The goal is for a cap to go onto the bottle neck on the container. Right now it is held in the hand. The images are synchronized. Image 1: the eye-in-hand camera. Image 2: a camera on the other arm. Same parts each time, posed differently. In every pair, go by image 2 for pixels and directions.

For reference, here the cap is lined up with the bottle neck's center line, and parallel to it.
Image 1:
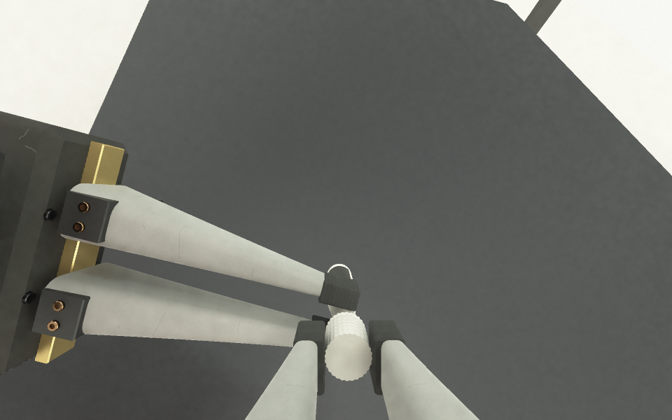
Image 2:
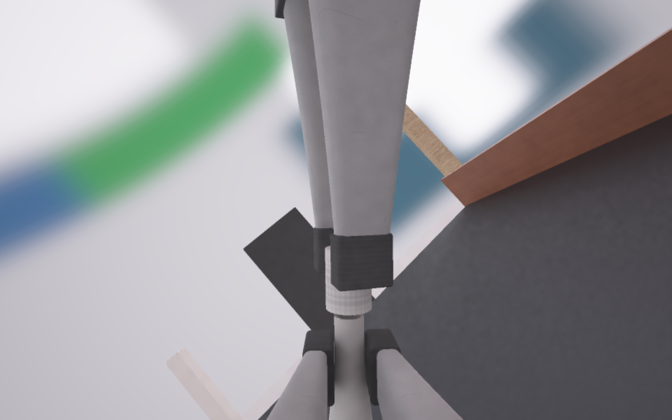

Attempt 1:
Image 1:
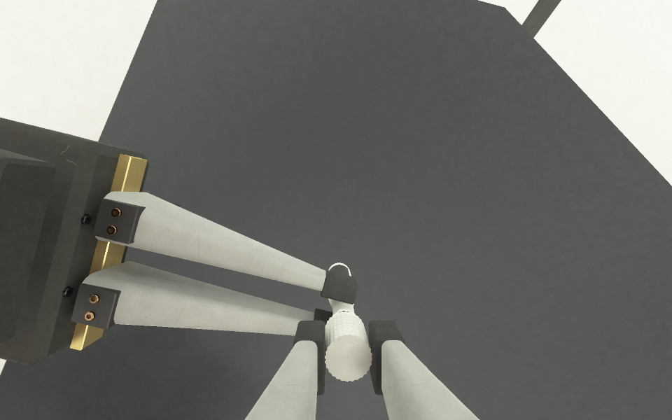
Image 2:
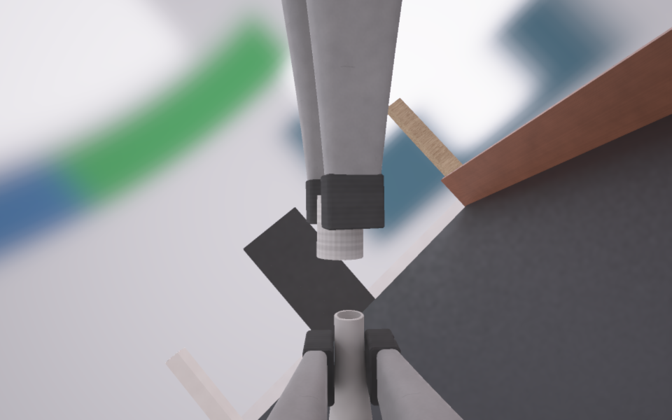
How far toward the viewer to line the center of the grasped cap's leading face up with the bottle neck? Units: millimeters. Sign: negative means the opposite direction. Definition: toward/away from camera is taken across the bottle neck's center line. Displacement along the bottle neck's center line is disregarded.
-2

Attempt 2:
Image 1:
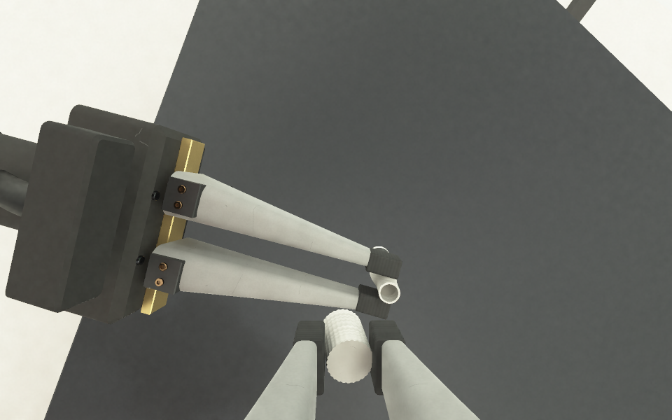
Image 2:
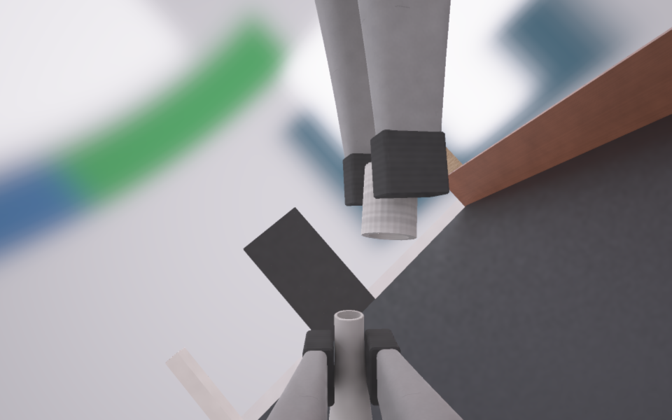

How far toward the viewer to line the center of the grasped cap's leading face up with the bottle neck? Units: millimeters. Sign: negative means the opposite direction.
-19

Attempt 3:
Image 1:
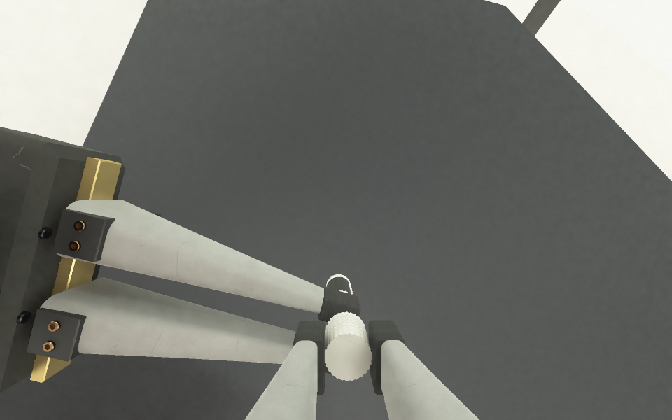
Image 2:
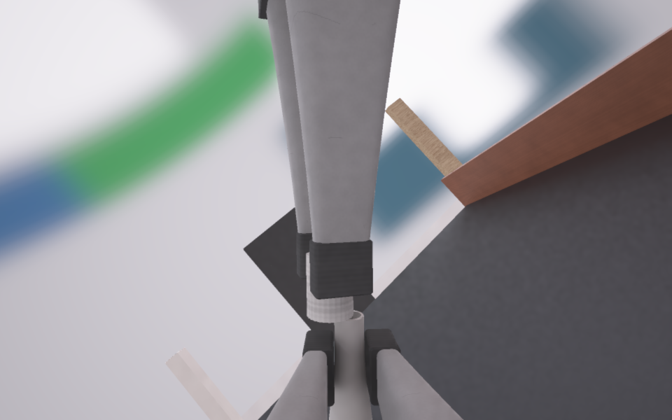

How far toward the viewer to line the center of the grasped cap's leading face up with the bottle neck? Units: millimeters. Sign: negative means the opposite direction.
-2
